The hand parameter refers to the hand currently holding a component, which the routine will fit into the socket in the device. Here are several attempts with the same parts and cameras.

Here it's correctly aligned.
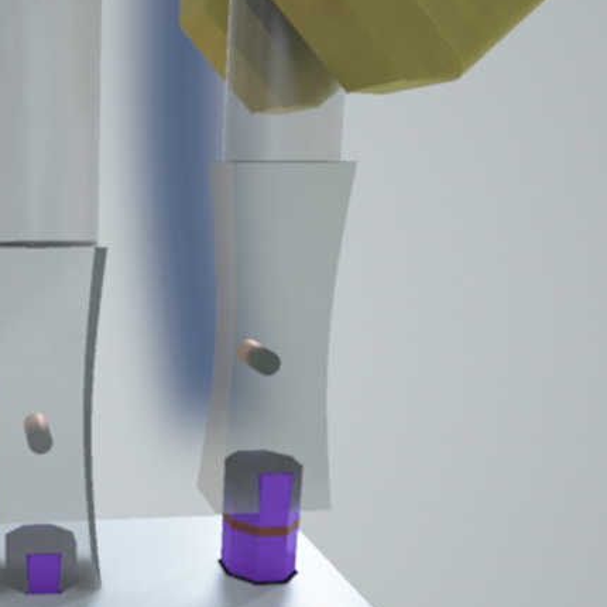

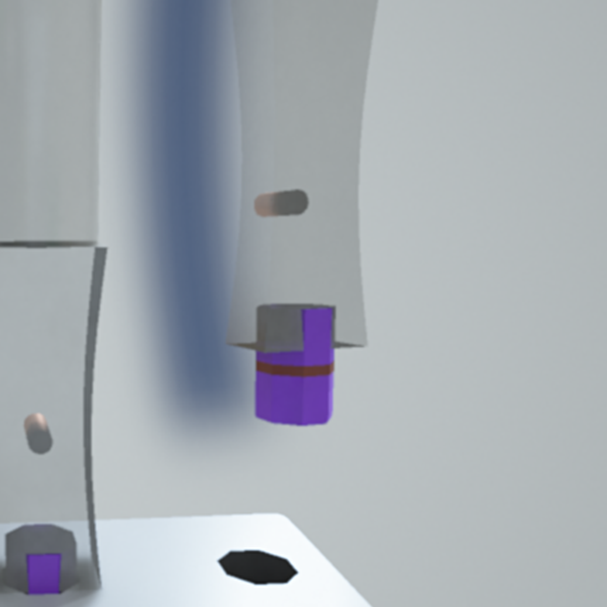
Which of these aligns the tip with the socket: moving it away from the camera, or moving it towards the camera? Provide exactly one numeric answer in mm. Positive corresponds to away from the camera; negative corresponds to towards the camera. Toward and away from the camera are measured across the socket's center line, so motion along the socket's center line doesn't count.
-1
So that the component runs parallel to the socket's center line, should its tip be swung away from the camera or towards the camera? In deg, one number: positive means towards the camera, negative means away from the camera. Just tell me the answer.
-4.4
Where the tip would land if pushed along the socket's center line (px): [283, 565]
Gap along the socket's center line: 12 mm

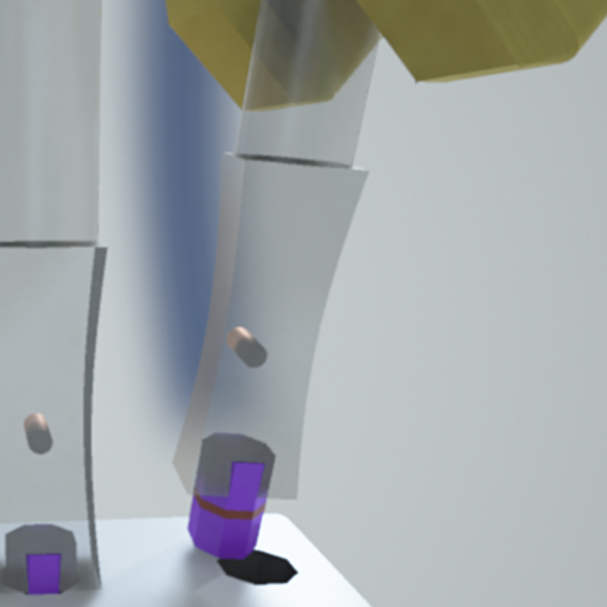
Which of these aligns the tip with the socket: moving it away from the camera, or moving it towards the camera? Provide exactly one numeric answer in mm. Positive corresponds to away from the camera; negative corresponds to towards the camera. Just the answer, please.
-3
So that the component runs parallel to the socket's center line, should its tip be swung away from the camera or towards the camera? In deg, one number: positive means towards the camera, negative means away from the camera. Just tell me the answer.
5.3
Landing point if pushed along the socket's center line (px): [220, 546]
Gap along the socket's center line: 1 mm

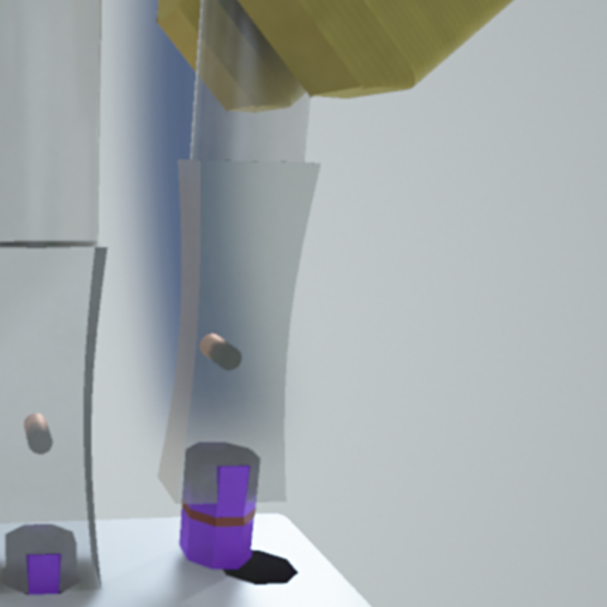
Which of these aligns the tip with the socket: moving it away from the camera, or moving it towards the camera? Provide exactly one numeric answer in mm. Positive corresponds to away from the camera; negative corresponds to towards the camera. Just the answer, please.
-1
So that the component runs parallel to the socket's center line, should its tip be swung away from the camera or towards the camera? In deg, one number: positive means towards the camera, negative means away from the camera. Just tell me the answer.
0.8
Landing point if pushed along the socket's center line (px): [214, 556]
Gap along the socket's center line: 0 mm

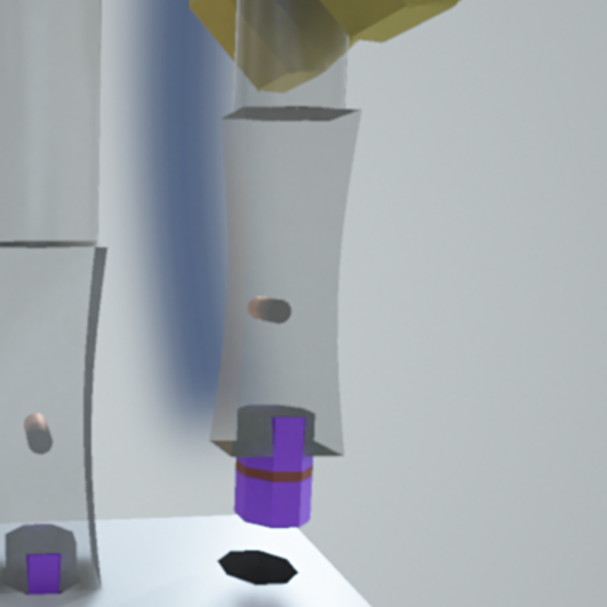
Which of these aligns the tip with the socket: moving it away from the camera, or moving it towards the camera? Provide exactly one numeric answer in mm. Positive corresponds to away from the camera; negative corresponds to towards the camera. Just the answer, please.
-1
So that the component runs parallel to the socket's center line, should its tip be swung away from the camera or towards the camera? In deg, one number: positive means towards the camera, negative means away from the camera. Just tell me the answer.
-5.6
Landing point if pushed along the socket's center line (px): [268, 563]
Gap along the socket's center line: 4 mm

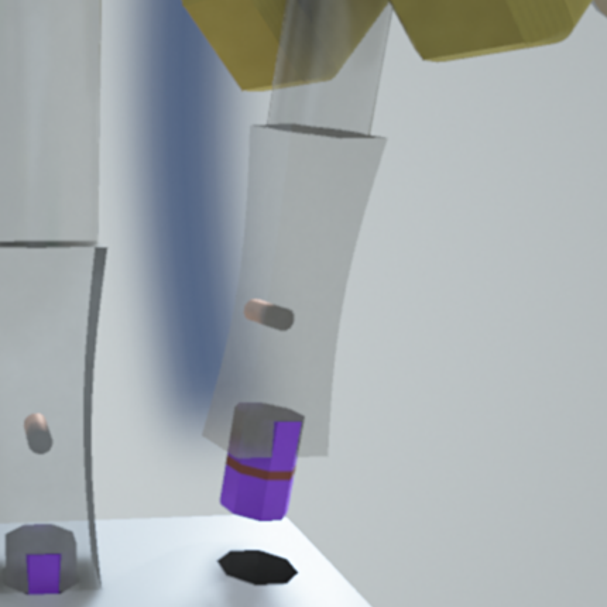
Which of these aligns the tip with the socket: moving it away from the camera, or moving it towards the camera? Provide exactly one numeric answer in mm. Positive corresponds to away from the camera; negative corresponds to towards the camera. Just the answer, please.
-5
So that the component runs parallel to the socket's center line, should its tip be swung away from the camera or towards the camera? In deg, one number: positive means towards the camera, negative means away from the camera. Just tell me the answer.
-2.2
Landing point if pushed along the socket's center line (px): [251, 538]
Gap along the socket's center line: 3 mm
